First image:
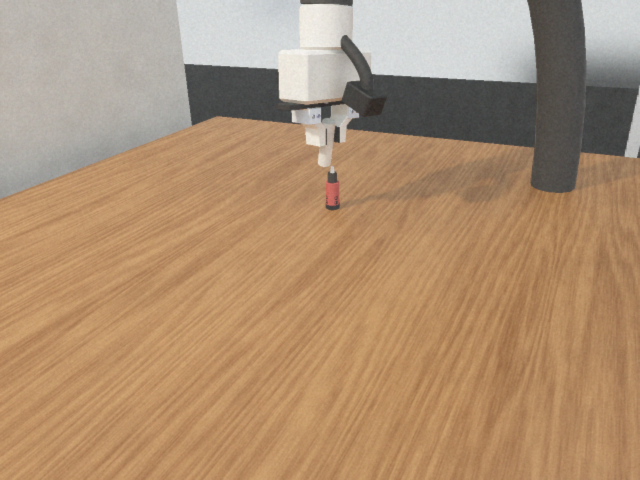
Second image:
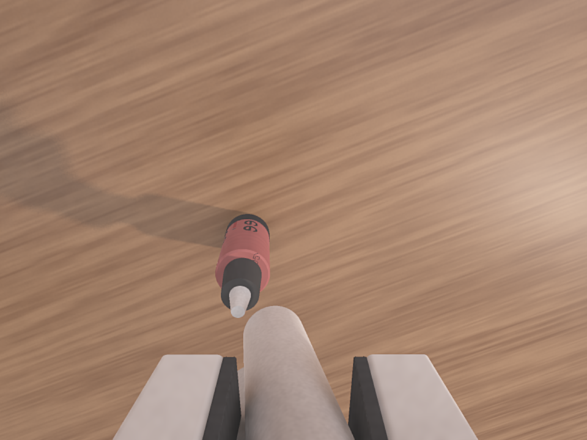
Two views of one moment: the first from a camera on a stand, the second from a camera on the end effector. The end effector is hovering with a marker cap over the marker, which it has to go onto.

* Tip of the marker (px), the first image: [332, 166]
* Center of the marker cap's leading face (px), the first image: [324, 163]
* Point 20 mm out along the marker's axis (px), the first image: [331, 150]
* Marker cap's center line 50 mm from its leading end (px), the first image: [328, 126]
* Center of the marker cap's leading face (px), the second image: [273, 334]
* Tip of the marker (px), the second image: [238, 311]
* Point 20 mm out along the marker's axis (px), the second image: [230, 369]
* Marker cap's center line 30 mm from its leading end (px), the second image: [290, 410]
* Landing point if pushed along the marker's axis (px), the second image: [273, 323]
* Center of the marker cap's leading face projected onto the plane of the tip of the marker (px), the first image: [324, 167]
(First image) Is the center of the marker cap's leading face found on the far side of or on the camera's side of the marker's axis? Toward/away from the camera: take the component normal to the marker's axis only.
Camera's side
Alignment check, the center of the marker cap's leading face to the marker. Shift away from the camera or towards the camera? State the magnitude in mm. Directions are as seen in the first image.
Away, 3.3 mm
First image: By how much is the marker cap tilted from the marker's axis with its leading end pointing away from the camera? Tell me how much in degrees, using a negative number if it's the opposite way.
14
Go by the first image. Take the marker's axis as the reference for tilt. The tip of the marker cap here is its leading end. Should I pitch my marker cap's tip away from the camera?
No.
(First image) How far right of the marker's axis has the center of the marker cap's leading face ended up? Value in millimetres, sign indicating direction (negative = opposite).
-9.5
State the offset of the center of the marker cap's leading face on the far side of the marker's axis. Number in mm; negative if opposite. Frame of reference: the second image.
3.6
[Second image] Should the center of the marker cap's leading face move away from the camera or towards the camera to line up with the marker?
Towards
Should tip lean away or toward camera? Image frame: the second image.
toward
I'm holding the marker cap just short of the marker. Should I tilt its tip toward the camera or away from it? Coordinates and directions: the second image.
Toward the camera.
